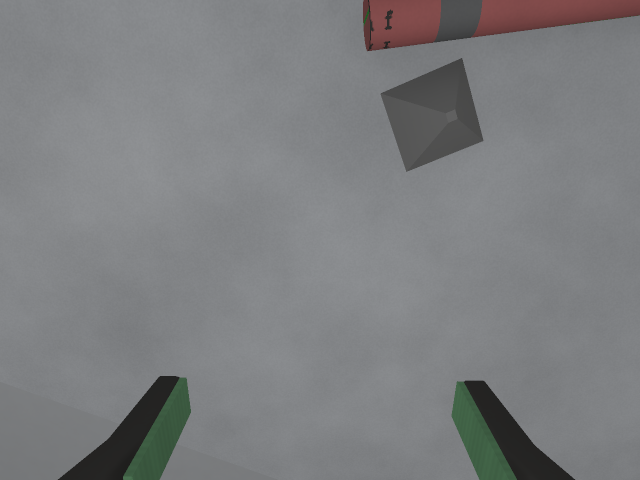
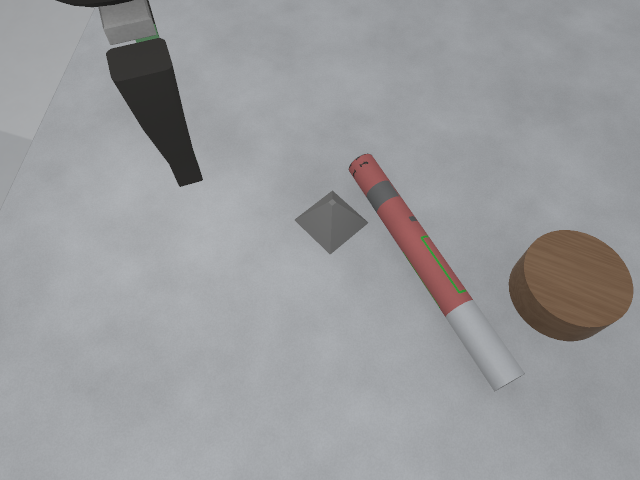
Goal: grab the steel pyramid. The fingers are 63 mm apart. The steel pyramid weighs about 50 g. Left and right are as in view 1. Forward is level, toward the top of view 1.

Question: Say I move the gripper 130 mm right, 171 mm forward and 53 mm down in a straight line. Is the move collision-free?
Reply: No.
